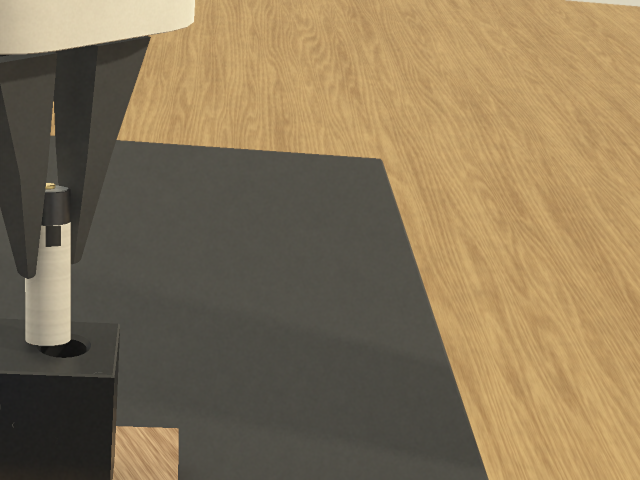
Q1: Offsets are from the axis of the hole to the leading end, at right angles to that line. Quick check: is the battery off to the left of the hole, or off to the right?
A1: It's off to the left.
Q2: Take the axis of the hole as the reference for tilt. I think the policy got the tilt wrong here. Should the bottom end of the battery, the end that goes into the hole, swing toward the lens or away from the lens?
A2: away
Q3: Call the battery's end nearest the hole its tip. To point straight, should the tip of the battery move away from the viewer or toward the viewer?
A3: away
